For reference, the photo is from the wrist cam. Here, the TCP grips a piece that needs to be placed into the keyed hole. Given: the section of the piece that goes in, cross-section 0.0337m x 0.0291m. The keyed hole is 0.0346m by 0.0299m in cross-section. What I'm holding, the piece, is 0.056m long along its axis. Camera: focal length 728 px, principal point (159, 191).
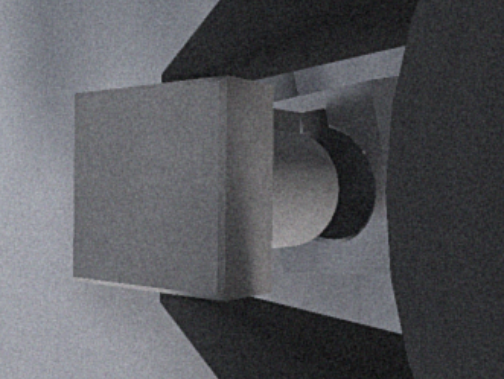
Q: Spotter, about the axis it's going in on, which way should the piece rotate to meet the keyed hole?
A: Counterclockwise

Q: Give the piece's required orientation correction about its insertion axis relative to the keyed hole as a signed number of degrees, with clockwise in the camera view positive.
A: -5.9°

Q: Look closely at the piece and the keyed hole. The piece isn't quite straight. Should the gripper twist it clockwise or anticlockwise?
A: anticlockwise

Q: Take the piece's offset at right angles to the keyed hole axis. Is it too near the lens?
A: No

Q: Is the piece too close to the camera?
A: No.

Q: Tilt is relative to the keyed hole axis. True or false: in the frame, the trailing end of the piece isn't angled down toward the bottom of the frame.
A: True

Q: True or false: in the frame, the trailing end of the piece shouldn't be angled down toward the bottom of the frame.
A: False

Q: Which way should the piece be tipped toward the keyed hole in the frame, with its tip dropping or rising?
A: rising

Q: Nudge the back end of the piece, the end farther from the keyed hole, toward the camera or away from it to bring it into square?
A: Away from it

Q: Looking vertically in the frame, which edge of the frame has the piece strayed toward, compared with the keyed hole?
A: The top edge
